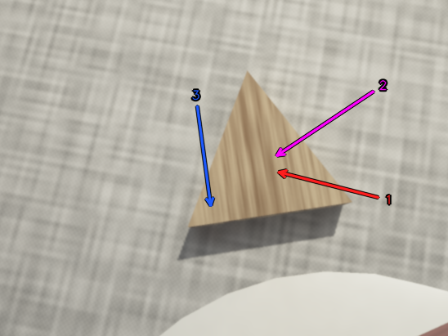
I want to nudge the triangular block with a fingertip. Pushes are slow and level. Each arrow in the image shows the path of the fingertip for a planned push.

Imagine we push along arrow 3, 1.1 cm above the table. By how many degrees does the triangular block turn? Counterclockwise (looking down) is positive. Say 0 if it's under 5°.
19
